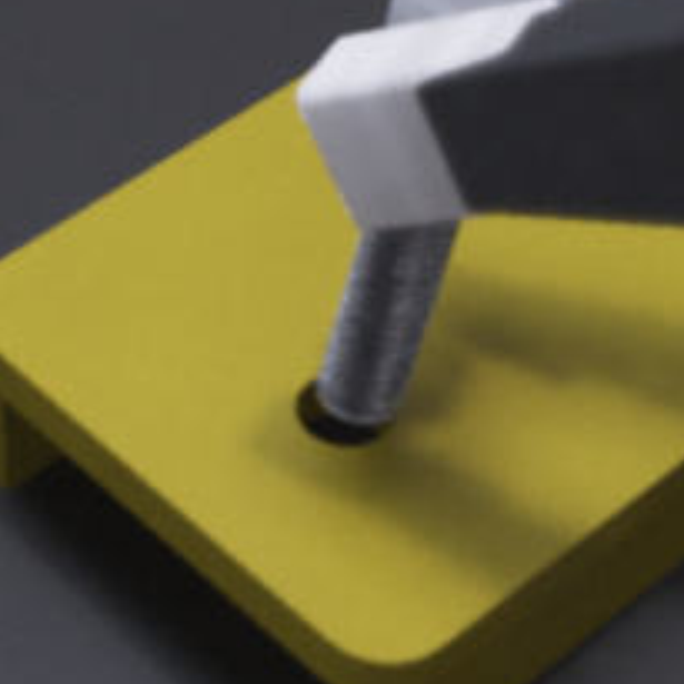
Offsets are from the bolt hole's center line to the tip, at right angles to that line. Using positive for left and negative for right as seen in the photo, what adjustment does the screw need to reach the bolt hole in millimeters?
+1.0 mm
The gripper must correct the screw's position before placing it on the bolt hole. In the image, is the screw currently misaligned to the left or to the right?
To the right
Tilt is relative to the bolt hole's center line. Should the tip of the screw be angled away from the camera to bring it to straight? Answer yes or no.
yes
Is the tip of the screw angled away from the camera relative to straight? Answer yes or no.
no
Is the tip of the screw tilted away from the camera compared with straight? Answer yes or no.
no
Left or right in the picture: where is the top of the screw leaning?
Right
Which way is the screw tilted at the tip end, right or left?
Left
